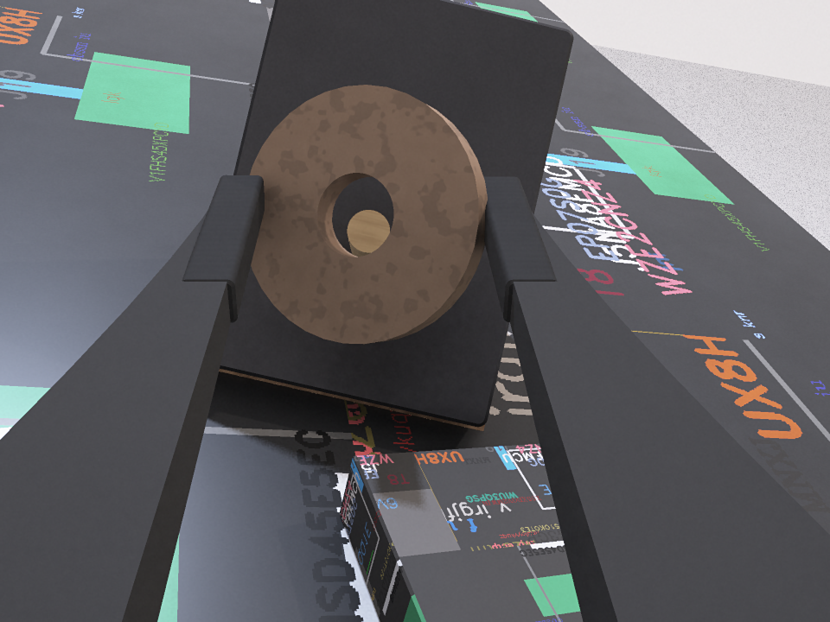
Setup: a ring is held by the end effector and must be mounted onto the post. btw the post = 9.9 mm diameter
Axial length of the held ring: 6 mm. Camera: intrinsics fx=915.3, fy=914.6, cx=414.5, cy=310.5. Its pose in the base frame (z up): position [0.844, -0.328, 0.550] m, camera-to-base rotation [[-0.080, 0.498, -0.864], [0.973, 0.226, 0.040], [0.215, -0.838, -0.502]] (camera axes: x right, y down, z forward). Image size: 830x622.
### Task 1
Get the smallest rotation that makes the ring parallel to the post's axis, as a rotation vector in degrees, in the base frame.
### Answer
[-12, -8, 19]

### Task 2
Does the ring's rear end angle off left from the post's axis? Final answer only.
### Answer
Yes

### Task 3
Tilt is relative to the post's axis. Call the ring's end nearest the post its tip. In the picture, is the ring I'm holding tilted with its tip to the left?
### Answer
No

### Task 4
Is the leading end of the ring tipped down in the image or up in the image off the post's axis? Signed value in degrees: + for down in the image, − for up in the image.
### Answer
-2.4

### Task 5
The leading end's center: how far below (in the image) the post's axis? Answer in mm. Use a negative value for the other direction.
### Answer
2

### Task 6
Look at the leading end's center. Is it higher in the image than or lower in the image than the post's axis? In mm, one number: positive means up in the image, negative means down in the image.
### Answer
-2

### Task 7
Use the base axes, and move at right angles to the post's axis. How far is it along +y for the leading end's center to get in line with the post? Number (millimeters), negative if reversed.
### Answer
0

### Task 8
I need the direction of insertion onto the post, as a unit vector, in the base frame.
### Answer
[-0.84, 0.00, -0.53]

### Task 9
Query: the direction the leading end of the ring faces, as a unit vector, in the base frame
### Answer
[-0.84, 0.38, -0.38]

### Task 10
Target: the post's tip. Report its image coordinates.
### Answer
(368, 231)

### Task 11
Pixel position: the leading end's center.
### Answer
(368, 217)

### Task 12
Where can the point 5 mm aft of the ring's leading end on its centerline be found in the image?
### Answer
(358, 215)

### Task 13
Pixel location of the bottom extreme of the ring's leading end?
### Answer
(370, 342)

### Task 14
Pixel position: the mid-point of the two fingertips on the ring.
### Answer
(371, 193)

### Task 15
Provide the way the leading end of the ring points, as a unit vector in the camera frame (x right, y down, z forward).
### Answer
[0.35, -0.02, 0.93]

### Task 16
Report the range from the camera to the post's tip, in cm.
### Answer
21.2 cm

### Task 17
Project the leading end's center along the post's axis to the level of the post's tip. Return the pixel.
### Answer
(369, 237)

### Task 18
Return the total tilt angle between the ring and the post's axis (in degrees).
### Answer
23.6°
